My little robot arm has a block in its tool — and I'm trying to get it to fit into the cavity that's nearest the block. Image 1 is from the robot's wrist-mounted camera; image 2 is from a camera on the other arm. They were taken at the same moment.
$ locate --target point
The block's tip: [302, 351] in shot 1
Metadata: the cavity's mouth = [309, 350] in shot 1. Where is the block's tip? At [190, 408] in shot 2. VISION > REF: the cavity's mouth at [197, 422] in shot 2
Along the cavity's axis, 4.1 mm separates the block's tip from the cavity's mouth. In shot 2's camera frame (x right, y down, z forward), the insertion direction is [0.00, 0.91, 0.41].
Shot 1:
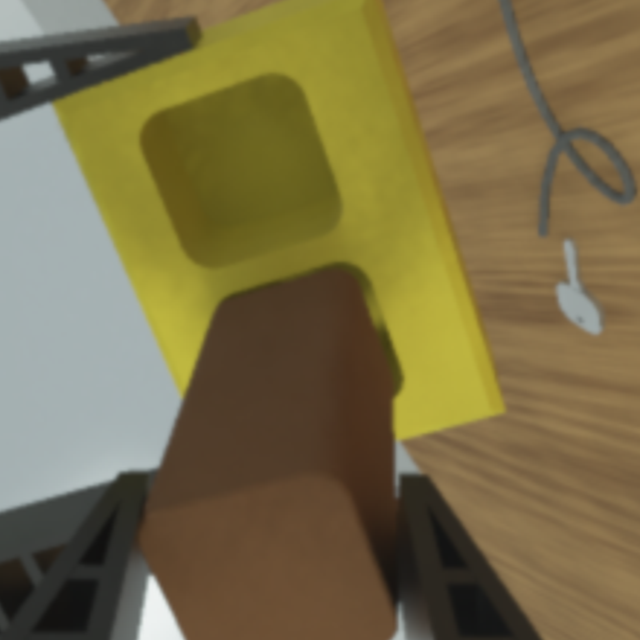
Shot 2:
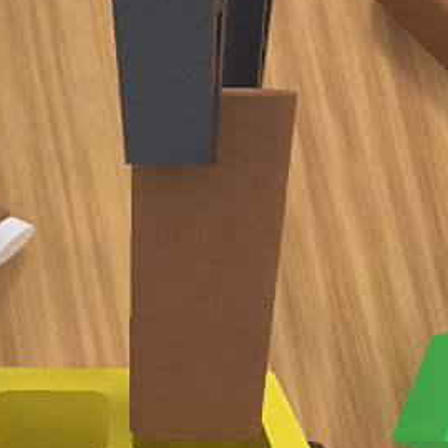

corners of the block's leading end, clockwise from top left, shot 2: [130, 380], [240, 381], [261, 440], [131, 439]
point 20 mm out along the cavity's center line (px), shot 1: [302, 399]
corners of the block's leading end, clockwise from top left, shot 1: [207, 307], [350, 263], [397, 395], [259, 432]

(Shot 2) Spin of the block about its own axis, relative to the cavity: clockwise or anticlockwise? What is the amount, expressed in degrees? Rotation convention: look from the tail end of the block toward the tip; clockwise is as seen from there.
0°

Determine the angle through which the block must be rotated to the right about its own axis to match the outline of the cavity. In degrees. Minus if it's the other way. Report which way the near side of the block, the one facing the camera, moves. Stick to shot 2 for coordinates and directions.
0

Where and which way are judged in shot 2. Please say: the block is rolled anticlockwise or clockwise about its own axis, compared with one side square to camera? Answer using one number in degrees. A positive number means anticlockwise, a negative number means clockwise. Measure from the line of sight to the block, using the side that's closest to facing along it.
7
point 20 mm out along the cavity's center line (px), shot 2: [202, 346]
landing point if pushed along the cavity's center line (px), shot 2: [189, 423]
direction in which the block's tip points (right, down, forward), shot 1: [0.10, -0.41, 0.91]
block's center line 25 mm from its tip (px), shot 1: [293, 416]
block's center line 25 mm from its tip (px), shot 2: [196, 308]
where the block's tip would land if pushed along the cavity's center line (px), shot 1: [304, 342]
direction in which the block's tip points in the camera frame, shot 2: [0.00, 0.91, 0.41]

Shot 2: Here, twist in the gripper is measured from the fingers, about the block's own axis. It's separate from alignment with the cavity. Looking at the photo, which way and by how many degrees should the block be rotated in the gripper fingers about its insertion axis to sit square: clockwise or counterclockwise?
clockwise, 20°

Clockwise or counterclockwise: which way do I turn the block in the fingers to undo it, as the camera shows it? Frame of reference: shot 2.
clockwise
